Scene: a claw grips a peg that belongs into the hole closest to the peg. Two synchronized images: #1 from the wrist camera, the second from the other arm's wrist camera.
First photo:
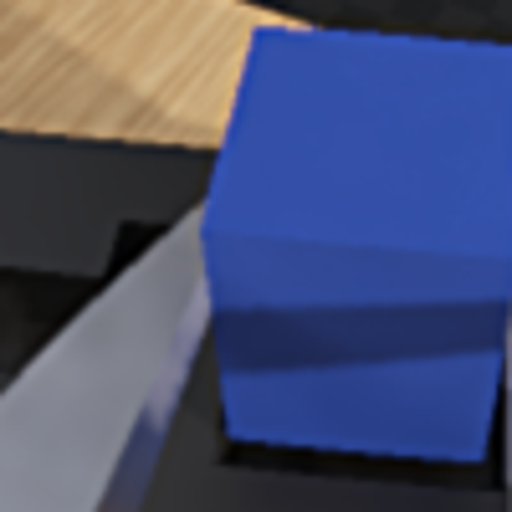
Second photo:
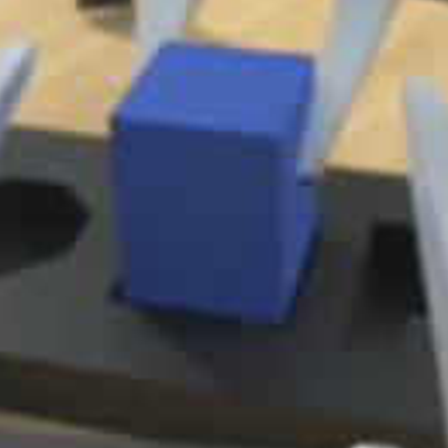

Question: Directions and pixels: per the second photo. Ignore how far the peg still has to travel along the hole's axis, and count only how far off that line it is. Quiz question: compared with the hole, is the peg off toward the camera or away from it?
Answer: Toward it
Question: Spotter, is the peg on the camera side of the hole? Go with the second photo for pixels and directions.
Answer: Yes
